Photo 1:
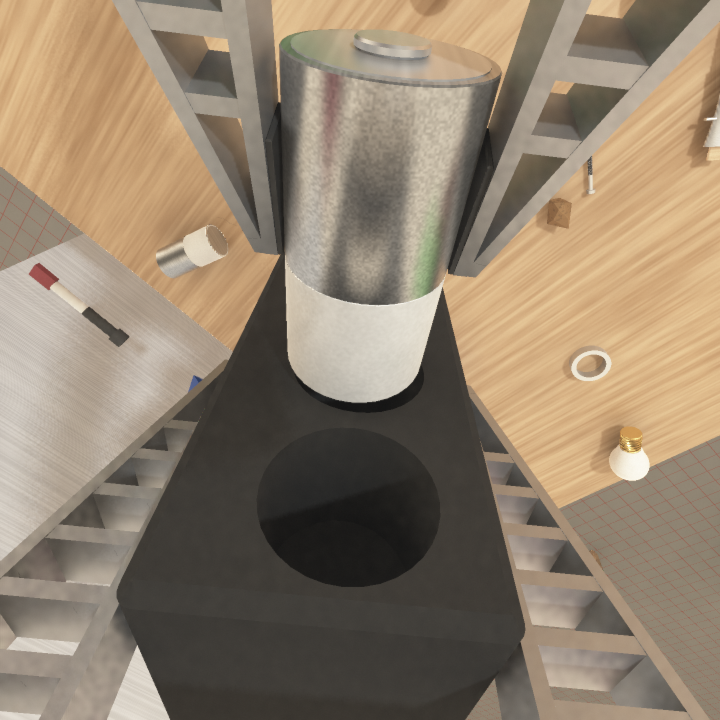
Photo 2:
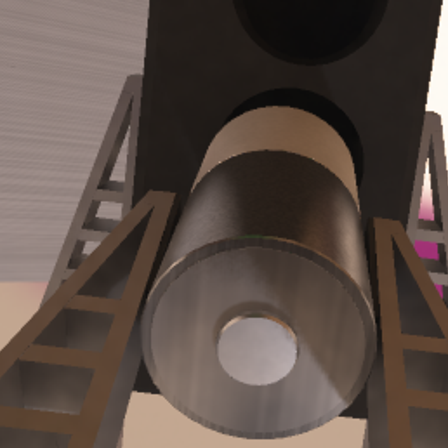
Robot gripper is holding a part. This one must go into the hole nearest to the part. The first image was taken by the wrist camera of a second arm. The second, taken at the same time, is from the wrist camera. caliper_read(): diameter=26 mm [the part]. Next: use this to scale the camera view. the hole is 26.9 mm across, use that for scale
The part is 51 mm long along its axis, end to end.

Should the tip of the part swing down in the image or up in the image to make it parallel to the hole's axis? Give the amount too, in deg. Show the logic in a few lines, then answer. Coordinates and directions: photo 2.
Tip at [278, 179]
50 mm back along its center line: [257, 345]
If it were straight, that would be at [264, 274]
The difference has a component of 73.4 px down in the image
At about 8.83 px/mm, that's 73.4 / 8.83 = 8.3 mm
Its tail end leans asin(8.3 / 50) = 10° that way, so its tip points up in the image
Final answer: down, 10°

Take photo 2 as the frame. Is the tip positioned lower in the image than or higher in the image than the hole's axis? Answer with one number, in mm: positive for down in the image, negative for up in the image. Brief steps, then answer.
Tip at [278, 179], hole at [287, 163]
Gap along the axis ≈ 5.2 mm
Pushed straight in, it lands at [279, 173]
Its miss has a component of 9.3 px down in the image
Scale that way ≈ 5.55 px/mm
Offset = 9.3 / 5.55 = 1.7 mm
Final answer: 1.7

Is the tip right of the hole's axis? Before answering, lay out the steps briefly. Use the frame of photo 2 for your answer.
Tip at [278, 179], hole at [287, 163]
Gap along the axis ≈ 5.2 mm
Pushed straight in, it lands at [279, 173]
Its miss has a component of 8.7 px left
Scale that way ≈ 5.65 px/mm
Offset = 8.7 / 5.65 = 1.5 mm
Final answer: no

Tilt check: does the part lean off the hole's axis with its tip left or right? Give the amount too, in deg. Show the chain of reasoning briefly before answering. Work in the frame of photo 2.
Tip at [278, 179]
50 mm back along its center line: [257, 345]
If it were straight, that would be at [264, 274]
The difference has a component of 7.4 px left
At about 9.31 px/mm, that's 7.4 / 9.31 = 0.8 mm
Its tail end leans asin(0.8 / 50) = 1° that way, so its tip points right
Final answer: right, 1°

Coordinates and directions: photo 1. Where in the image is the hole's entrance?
[359, 367]

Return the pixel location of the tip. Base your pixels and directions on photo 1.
[354, 351]

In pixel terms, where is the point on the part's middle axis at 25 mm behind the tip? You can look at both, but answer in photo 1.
[368, 239]

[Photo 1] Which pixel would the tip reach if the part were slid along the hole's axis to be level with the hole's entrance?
[352, 371]
